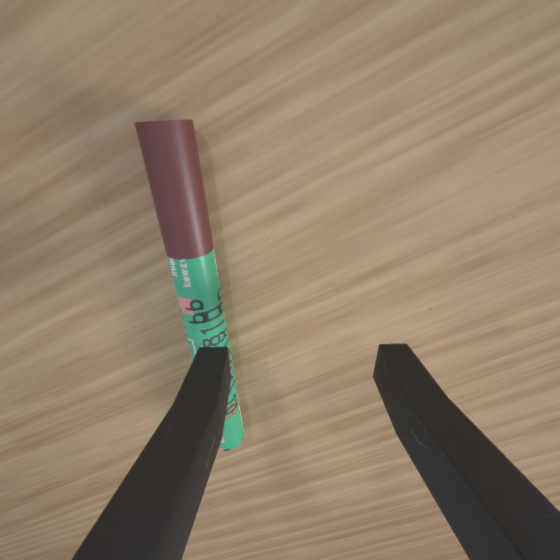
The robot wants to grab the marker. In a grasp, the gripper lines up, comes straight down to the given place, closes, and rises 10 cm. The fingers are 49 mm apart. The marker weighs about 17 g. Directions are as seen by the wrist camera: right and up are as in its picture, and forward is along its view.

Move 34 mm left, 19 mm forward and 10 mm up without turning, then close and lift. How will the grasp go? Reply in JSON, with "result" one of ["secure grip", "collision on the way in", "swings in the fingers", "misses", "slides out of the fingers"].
{"result": "secure grip"}

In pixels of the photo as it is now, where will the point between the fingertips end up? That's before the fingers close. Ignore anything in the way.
(215, 324)
